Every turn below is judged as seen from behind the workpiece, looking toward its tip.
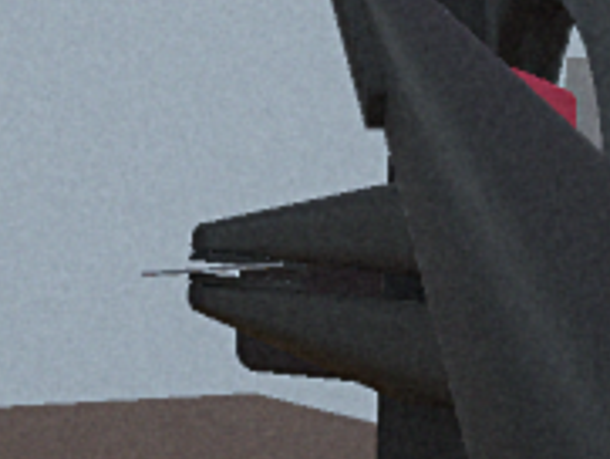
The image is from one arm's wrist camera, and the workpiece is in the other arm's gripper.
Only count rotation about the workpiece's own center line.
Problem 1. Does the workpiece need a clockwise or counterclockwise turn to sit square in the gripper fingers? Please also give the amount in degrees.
Counterclockwise, 9°

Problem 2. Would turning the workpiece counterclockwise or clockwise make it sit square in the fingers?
Counterclockwise
